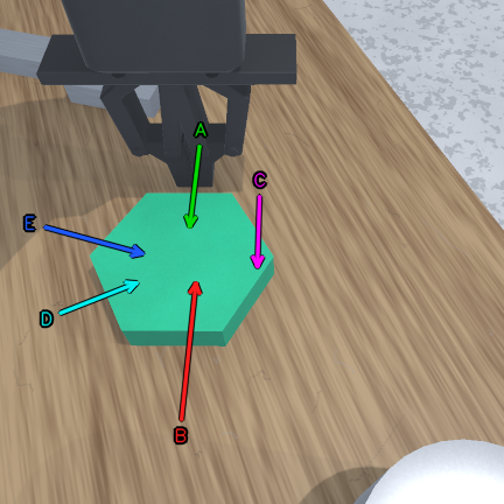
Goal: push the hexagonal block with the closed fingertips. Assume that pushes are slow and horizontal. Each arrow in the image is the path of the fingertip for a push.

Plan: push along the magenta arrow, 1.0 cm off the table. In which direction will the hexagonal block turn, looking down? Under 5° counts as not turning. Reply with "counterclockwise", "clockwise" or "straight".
clockwise
